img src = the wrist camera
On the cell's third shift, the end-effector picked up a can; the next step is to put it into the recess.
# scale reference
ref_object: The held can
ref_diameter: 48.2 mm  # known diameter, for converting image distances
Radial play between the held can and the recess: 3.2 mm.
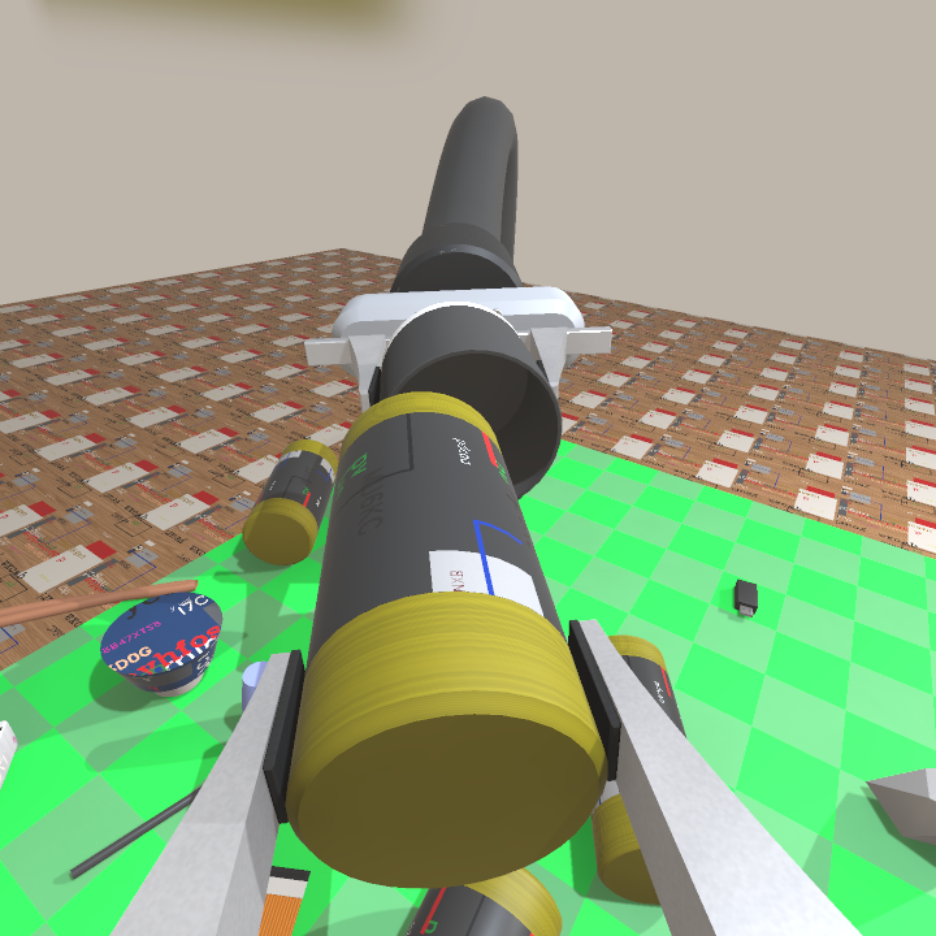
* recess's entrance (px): [472, 438]
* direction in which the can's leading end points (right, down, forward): [-0.12, -0.50, 0.86]
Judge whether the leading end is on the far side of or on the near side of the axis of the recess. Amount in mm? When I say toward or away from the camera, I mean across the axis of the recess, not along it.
2 mm to the far side
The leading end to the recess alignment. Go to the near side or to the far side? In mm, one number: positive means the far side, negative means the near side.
-2
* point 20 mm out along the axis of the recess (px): [480, 470]
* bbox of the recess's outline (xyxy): [383, 353, 557, 510]
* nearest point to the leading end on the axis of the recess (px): [474, 447]
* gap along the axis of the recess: 6 mm
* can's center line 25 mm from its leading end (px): [424, 509]
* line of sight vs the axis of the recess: 28.2°
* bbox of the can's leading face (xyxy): [346, 395, 492, 522]
